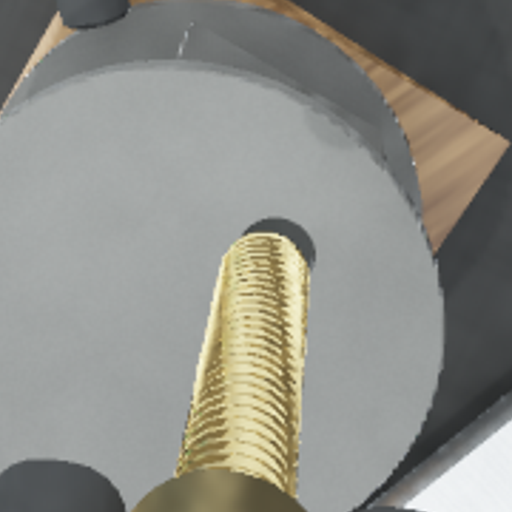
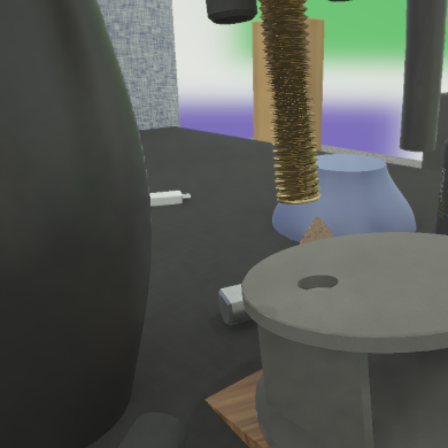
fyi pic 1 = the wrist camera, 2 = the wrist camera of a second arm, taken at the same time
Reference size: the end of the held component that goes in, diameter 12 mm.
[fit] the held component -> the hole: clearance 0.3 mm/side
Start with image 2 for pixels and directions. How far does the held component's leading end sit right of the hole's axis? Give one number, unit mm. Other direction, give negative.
-3

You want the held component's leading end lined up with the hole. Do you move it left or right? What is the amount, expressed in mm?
Right, 3 mm

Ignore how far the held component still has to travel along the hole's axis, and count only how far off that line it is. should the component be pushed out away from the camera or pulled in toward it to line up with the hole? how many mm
pushed out away from the camera, 11 mm

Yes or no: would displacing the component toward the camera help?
No

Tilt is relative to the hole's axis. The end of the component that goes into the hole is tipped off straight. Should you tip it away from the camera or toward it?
toward

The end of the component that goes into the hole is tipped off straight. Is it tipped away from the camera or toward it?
away
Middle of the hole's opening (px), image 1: (276, 254)
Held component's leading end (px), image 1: (265, 271)
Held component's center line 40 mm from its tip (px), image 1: (239, 456)
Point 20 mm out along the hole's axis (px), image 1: (271, 321)
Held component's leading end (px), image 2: (298, 199)
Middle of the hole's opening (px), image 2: (317, 282)
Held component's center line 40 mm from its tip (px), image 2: (285, 40)
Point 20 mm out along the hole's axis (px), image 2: (311, 217)
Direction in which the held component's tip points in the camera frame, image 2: [0.08, 0.97, 0.22]
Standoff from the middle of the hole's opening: 28 mm
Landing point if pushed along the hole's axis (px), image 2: (308, 298)
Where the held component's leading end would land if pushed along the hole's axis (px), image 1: (272, 184)

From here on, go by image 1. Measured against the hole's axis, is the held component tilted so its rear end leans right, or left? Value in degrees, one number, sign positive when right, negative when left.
-1

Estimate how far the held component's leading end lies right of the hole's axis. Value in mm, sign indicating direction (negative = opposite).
-1
